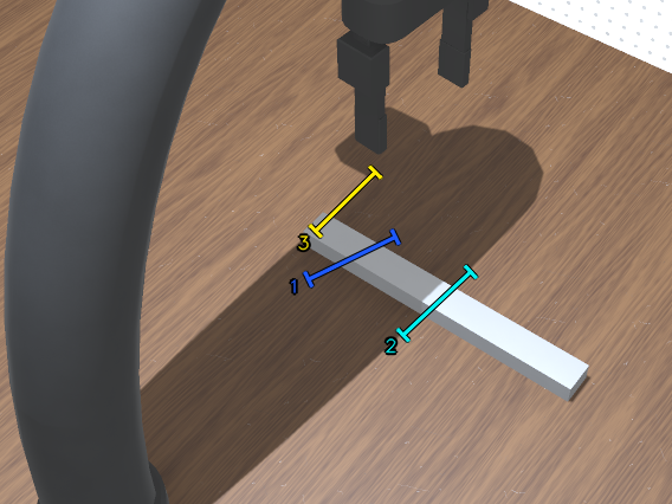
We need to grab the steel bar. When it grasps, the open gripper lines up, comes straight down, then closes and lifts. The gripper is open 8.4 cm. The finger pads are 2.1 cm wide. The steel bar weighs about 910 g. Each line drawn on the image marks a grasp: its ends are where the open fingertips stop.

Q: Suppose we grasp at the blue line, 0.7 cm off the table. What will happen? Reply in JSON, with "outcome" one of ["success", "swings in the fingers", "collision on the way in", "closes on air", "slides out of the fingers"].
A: {"outcome": "swings in the fingers"}
